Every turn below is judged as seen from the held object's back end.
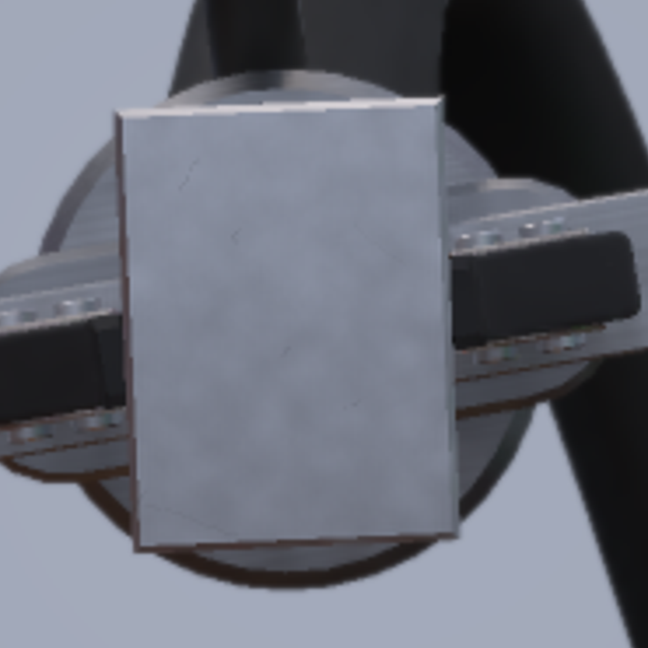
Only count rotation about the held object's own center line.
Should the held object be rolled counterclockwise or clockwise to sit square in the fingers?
Clockwise
